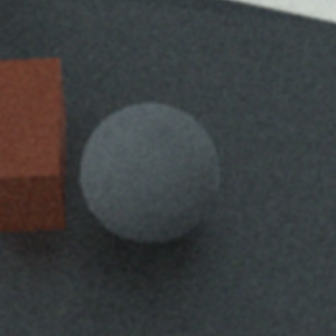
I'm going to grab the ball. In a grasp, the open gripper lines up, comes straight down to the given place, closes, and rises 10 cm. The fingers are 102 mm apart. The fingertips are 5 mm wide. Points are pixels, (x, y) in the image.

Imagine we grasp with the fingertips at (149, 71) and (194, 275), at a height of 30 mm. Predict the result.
It's held firmly, and lifts cleanly.
